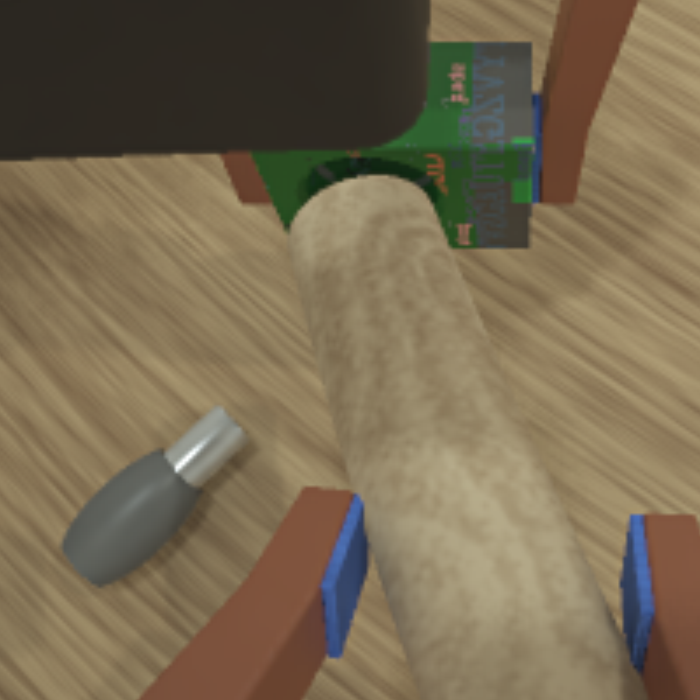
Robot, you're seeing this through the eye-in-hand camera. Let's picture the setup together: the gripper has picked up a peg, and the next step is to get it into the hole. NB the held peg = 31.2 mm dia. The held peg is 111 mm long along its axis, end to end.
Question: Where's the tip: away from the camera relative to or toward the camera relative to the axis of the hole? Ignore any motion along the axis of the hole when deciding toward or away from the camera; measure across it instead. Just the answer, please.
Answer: toward
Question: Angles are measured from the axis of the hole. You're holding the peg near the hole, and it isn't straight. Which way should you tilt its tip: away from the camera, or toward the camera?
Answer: toward
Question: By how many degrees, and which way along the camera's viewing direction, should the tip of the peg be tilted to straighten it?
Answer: 17° toward the camera
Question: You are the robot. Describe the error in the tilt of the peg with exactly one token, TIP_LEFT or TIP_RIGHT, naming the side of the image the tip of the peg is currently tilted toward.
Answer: TIP_LEFT
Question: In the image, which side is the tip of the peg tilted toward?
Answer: Left
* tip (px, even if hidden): [359, 226]
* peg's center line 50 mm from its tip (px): [429, 428]
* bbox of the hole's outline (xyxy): [305, 162, 438, 231]
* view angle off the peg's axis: 47°
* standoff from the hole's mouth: 16.8 mm
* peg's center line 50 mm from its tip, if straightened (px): [340, 464]
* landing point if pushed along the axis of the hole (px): [366, 158]
